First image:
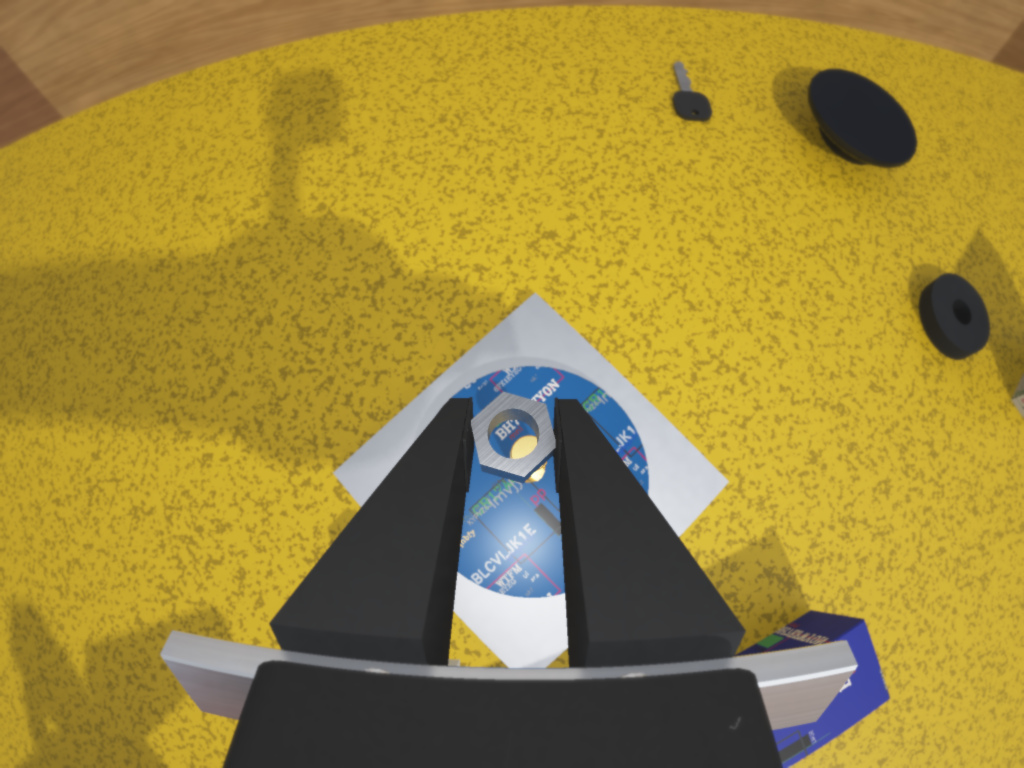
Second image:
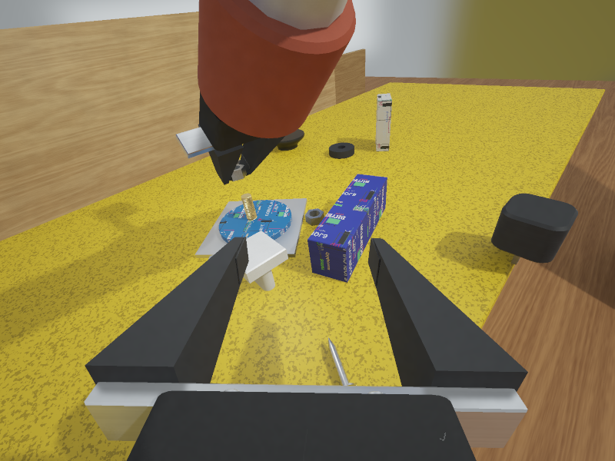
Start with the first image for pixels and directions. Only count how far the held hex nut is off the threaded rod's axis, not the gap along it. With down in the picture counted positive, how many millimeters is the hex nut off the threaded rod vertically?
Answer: 1 mm
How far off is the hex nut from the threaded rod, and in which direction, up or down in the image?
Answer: 1 mm down
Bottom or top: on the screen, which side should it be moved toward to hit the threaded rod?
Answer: top
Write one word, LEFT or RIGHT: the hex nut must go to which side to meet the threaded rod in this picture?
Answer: RIGHT
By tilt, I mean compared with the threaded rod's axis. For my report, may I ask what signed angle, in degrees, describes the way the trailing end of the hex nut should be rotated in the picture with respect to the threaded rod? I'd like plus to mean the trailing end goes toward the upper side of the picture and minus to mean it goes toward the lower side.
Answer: -3.3°
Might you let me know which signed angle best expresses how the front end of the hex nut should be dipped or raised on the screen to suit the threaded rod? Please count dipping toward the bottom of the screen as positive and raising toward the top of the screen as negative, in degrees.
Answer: -3.3°
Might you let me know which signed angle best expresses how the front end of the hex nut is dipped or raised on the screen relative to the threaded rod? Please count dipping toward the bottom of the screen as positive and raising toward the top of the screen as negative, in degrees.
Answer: +3.3°
